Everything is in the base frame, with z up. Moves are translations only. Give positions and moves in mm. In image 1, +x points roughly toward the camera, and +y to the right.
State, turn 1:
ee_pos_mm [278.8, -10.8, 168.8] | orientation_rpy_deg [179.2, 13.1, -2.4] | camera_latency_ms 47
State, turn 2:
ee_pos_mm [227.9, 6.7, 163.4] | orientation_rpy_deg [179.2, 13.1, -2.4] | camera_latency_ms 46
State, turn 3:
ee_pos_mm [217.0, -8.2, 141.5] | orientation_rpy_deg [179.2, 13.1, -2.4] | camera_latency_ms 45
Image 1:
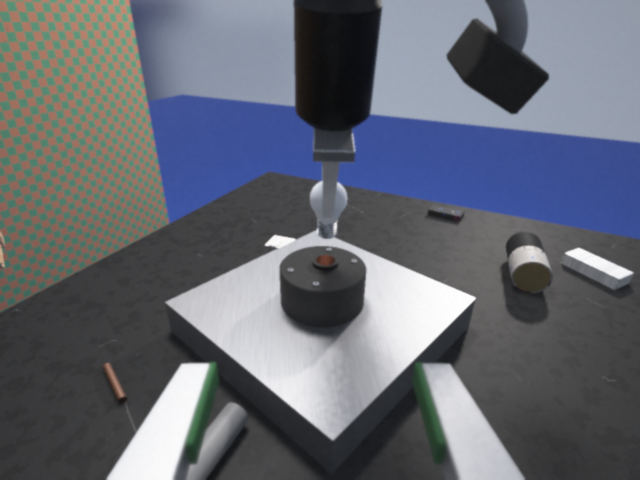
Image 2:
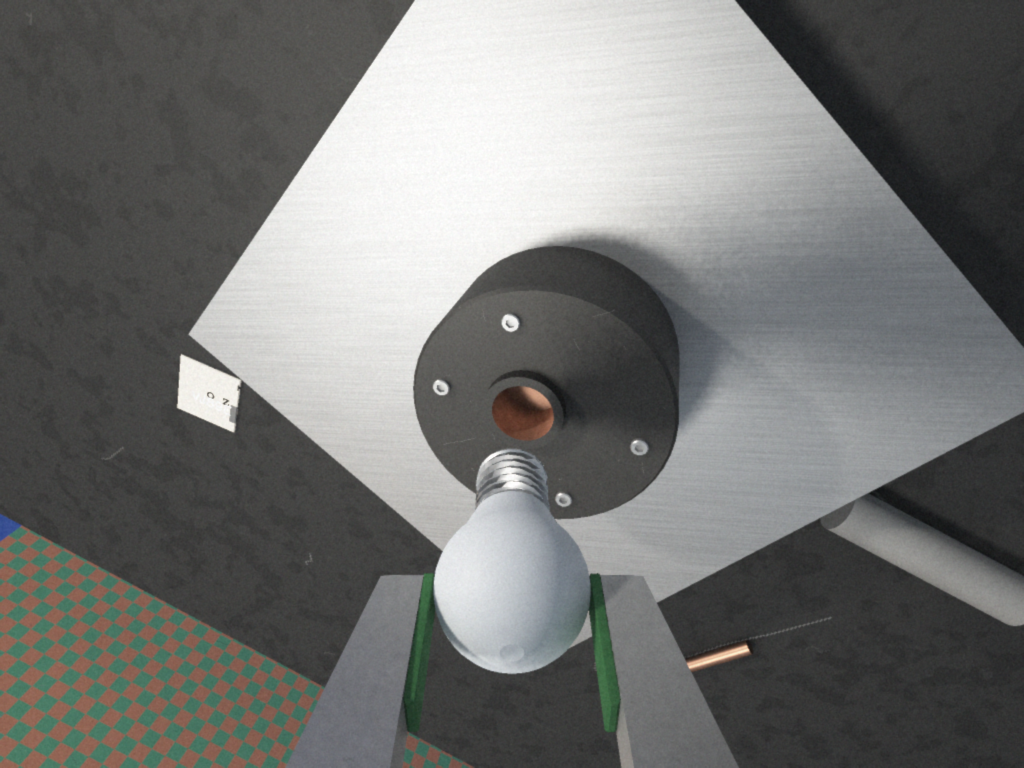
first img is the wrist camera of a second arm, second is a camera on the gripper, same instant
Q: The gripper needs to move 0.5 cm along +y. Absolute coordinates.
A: [217.0, -3.2, 141.5]
